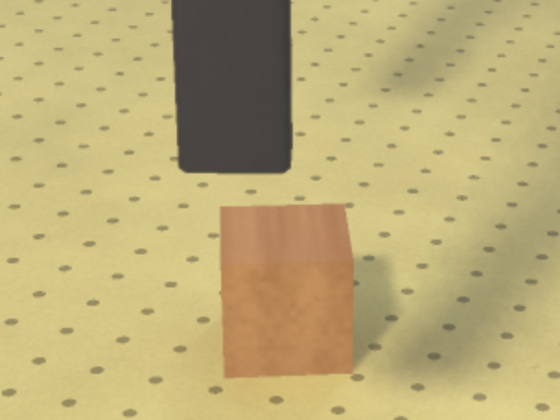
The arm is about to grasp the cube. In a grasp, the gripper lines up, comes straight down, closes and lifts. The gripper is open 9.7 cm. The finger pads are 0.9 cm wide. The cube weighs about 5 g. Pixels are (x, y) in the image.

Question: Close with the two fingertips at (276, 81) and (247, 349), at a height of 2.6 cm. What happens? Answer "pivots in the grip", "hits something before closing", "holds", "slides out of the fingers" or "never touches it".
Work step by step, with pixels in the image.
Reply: Way in: clear.
Between the pads: nothing. They close 0.6 cm short of it.
Answer: never touches it
